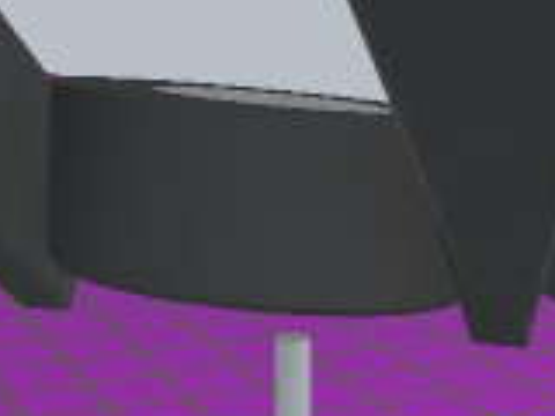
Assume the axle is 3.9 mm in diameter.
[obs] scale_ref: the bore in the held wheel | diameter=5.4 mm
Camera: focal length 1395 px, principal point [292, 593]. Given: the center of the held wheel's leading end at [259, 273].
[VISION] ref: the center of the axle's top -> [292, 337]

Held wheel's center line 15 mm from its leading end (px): [271, 127]
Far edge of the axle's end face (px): [292, 332]
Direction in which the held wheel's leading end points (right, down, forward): [-0.09, 0.92, 0.38]
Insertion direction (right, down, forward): [0.00, 0.89, 0.45]
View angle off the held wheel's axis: 81 degrees
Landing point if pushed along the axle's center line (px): [260, 340]
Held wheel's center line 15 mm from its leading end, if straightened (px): [258, 128]

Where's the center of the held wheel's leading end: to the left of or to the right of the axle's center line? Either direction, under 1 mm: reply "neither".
Left

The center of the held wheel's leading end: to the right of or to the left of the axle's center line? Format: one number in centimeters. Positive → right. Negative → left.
-0.36

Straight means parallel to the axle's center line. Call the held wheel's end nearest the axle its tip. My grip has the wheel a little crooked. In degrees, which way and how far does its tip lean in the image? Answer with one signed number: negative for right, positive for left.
5°

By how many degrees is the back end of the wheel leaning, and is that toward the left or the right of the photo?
5°, toward the right.
